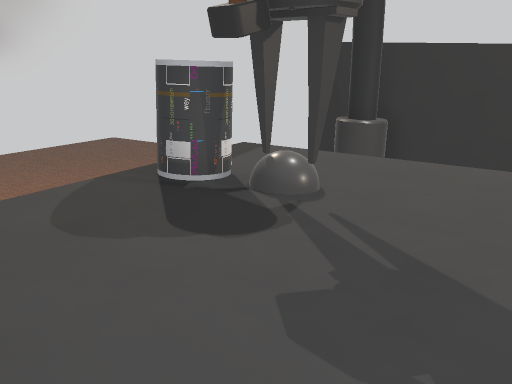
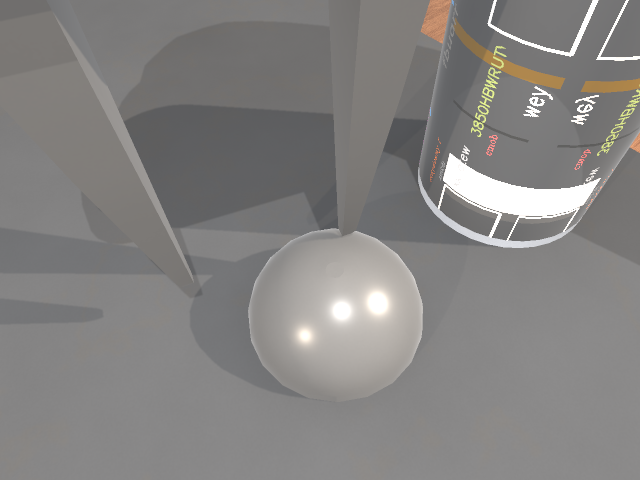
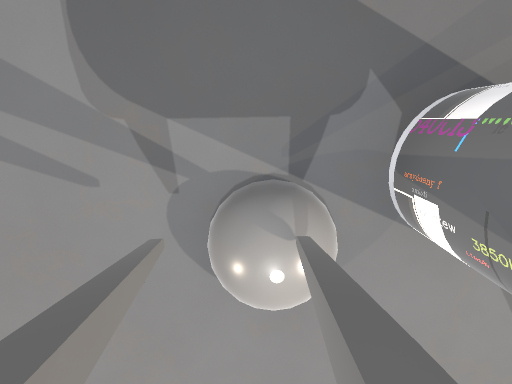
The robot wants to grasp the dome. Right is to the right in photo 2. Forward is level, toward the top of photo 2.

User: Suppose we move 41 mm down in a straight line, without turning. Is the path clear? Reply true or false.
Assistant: false
